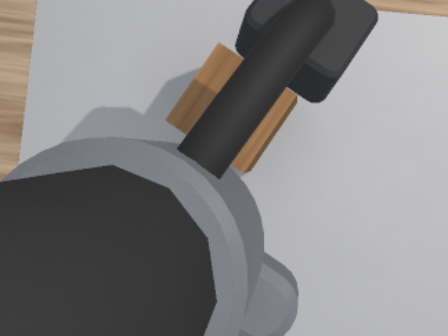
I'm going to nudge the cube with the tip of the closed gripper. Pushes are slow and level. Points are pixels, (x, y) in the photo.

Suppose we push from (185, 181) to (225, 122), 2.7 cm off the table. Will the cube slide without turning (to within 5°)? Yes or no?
Yes
